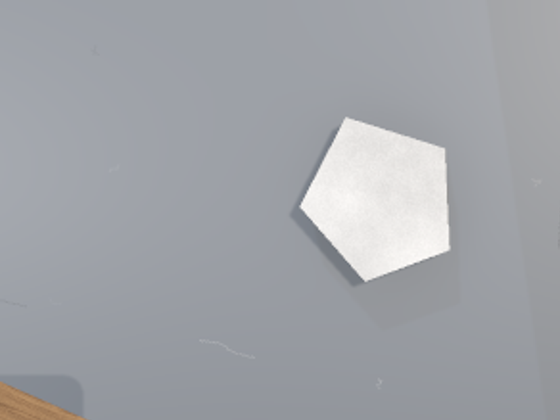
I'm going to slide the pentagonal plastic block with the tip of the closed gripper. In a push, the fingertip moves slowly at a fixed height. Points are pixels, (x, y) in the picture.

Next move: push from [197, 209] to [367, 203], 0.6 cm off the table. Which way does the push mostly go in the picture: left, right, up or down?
right

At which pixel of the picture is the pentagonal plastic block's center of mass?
[383, 202]

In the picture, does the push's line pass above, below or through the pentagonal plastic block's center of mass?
Through it

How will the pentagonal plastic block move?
It slides along with almost no turn.
